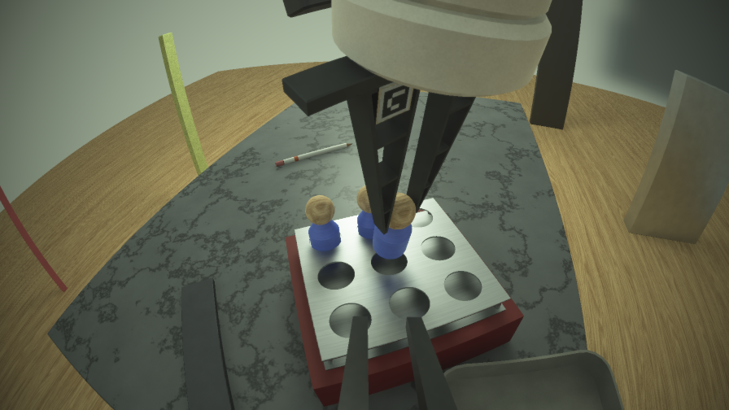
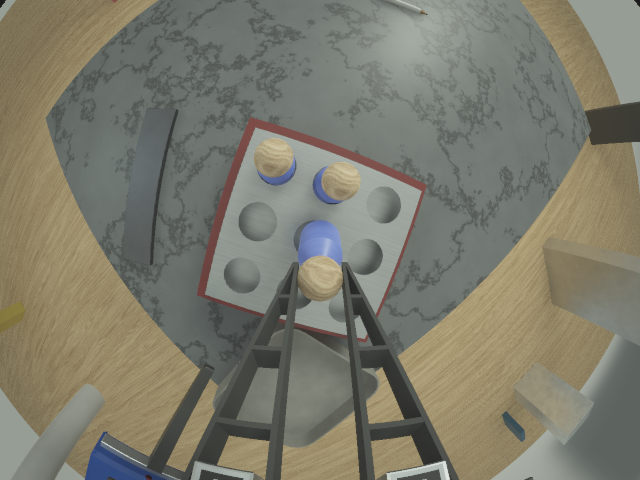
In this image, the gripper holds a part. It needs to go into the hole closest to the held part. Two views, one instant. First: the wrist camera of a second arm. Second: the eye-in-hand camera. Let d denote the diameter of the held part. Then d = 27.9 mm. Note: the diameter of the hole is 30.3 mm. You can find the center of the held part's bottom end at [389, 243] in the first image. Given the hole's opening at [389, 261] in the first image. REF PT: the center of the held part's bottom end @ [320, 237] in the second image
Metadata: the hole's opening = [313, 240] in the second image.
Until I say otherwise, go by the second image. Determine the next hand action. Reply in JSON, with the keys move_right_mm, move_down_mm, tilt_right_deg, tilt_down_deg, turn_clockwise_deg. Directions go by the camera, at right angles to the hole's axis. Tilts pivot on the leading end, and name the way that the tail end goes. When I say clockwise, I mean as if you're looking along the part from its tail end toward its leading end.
{"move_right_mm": -3.7, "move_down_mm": 3.8, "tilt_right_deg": 6, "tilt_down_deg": -19, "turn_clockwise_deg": 0}
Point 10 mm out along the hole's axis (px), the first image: [389, 252]
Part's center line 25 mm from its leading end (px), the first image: [393, 228]
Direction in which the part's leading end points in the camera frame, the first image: [-0.06, 0.54, 0.84]
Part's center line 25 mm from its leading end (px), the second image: [320, 256]
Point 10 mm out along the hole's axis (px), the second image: [314, 242]
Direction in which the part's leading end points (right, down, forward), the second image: [0.00, -0.48, 0.88]
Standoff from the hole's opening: 15.1 mm
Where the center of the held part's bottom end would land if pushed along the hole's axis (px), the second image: [317, 235]
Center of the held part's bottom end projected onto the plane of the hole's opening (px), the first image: [389, 256]
